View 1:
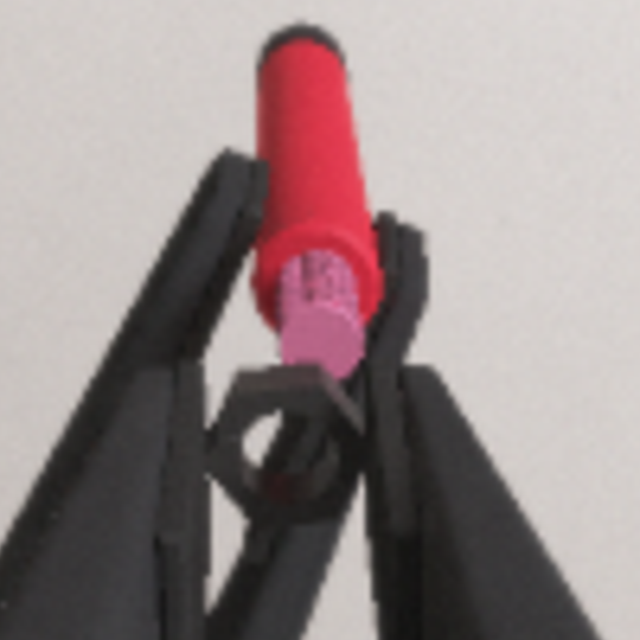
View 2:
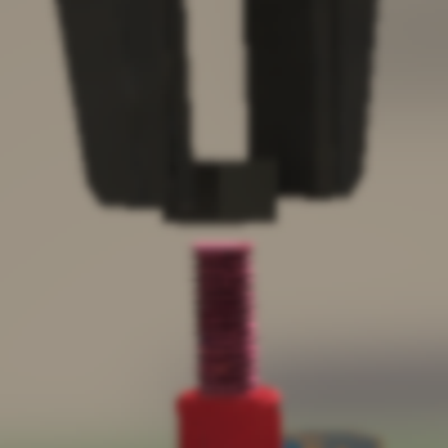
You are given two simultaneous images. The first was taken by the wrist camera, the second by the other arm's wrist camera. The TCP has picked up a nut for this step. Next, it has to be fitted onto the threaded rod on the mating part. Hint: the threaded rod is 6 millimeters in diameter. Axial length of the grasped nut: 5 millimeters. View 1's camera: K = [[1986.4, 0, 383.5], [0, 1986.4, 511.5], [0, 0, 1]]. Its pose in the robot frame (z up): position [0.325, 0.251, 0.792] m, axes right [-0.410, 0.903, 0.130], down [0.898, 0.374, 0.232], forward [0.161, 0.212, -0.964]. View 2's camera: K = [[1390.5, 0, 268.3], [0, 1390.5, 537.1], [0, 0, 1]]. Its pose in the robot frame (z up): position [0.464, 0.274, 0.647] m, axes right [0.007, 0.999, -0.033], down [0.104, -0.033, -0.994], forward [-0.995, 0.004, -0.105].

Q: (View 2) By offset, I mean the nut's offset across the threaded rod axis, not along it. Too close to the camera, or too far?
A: Too close.
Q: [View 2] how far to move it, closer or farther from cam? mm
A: farther, 5.7 mm
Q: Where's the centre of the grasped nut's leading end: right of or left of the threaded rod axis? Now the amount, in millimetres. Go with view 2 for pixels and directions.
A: 0.1 mm left
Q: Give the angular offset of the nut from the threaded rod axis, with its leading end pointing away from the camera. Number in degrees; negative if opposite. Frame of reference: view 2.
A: 0
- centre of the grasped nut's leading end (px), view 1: (286, 430)
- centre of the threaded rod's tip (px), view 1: (320, 345)
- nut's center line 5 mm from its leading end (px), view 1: (288, 458)
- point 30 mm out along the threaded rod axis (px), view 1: (332, 525)
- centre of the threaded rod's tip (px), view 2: (221, 243)
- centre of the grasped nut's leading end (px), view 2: (220, 222)
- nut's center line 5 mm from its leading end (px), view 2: (218, 160)
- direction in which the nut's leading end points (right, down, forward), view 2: [0.01, 0.96, 0.28]
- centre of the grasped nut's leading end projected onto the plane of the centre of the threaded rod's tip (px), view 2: (221, 249)
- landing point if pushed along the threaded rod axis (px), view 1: (286, 418)
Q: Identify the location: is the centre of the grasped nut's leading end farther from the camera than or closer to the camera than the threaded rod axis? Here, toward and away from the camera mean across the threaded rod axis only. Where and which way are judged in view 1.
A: farther
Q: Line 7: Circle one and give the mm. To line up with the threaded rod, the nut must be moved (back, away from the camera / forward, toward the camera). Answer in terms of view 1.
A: Forward, toward the camera, 5.1 mm
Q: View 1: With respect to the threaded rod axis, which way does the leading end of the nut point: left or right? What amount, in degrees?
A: 1 degree left
